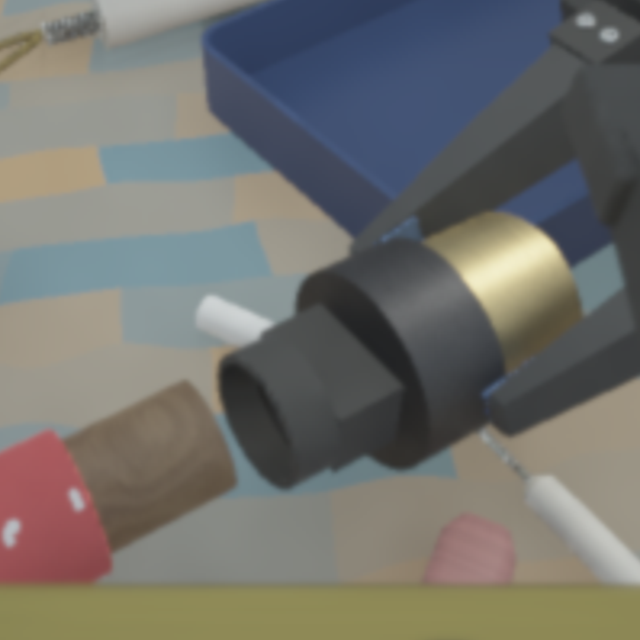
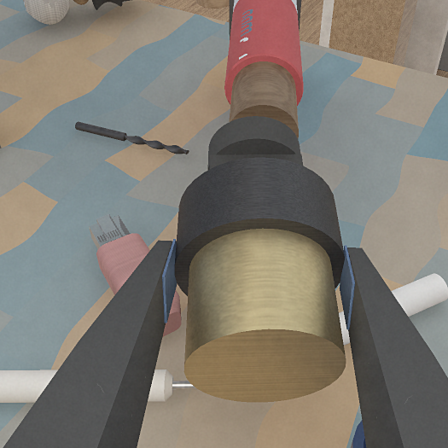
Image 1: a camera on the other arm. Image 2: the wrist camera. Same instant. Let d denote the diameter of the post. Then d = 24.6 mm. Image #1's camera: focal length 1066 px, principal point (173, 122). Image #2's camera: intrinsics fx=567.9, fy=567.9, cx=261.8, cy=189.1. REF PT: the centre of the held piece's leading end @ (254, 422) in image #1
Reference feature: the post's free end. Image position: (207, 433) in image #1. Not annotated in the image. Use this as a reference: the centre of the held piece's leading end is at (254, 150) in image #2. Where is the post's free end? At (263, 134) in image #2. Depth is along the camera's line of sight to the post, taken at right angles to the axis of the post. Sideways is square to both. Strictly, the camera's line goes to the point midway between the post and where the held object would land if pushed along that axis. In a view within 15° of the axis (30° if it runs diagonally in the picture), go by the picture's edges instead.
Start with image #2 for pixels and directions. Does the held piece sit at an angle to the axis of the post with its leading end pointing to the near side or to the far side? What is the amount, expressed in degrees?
Near side, 6°

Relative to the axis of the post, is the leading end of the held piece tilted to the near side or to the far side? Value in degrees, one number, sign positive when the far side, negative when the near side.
-6

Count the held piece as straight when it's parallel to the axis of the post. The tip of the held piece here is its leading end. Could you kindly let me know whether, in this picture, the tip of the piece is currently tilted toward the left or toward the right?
The tip is tilted toward the left.

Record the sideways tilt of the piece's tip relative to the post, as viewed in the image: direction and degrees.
Left, 3°

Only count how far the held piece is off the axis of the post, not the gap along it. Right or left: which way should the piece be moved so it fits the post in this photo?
right

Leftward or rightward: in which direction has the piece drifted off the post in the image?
Leftward
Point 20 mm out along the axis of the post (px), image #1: (288, 392)
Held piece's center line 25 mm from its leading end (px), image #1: (348, 374)
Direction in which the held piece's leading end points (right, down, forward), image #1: [-0.86, 0.30, -0.41]
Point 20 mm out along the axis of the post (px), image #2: (262, 171)
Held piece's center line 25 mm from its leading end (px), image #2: (257, 207)
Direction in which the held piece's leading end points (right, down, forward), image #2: [-0.04, -0.73, 0.68]
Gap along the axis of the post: 10 mm
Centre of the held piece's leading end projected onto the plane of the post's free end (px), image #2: (254, 133)
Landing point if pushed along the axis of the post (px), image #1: (214, 442)

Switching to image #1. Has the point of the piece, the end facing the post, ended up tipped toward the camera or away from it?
Toward the camera

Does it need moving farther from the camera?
Yes.

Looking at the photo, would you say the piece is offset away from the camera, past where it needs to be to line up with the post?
No
